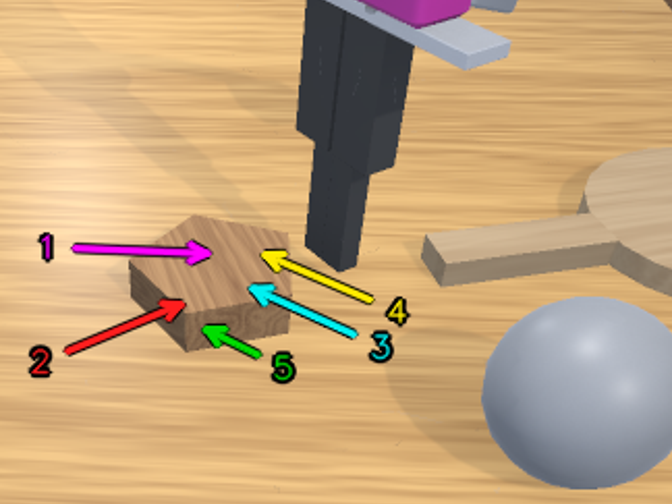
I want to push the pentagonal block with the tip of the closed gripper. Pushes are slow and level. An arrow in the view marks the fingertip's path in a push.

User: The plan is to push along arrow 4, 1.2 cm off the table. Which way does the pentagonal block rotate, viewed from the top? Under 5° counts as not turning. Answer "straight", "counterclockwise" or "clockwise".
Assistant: counterclockwise

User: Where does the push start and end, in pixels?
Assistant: From [370, 299] to [265, 254]
